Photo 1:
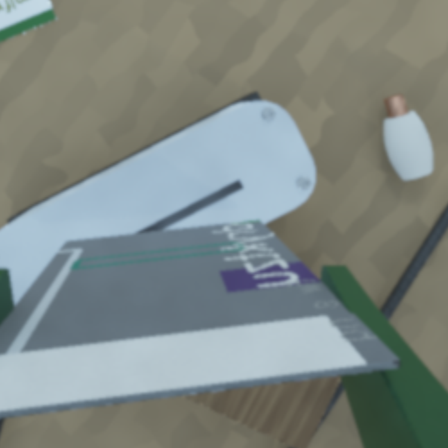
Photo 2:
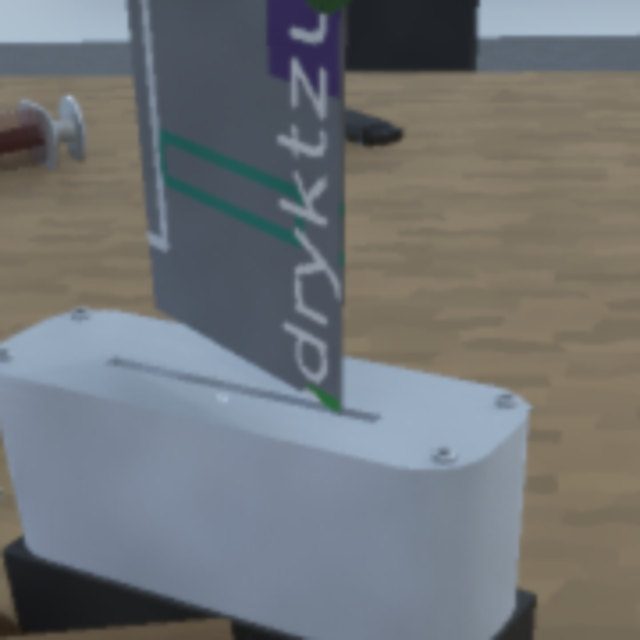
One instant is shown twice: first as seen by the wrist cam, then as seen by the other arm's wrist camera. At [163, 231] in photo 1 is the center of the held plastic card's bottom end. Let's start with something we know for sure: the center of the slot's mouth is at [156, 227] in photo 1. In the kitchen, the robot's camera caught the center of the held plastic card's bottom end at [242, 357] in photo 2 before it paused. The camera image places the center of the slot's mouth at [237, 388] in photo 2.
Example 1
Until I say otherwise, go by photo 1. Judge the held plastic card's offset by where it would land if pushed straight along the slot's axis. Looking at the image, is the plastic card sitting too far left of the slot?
No

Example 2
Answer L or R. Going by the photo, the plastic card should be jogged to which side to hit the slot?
L

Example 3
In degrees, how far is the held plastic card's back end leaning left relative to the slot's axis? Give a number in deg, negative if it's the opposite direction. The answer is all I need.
-2

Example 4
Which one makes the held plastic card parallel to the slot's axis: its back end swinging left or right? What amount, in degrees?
2° left

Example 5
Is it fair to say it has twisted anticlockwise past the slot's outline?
No

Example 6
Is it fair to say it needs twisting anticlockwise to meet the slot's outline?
Yes

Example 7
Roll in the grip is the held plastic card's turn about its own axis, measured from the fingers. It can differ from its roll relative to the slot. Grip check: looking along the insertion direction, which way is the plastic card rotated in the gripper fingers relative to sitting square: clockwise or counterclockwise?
Counterclockwise

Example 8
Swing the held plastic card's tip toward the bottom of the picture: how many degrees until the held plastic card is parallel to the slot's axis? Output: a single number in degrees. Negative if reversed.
-1
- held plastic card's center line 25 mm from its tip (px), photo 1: [164, 254]
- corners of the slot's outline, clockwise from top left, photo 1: [67, 267], [239, 179], [244, 188], [72, 276]
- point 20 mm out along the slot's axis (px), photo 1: [152, 245]
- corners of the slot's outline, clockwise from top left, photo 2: [103, 363], [114, 357], [383, 415], [374, 423]
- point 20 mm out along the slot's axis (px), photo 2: [226, 267]
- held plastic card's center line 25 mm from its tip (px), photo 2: [234, 198]
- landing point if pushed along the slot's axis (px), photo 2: [245, 392]
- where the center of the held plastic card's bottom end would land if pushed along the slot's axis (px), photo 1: [164, 226]

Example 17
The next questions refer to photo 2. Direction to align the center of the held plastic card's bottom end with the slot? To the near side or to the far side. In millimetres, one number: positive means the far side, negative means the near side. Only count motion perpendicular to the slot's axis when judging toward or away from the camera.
+2.0
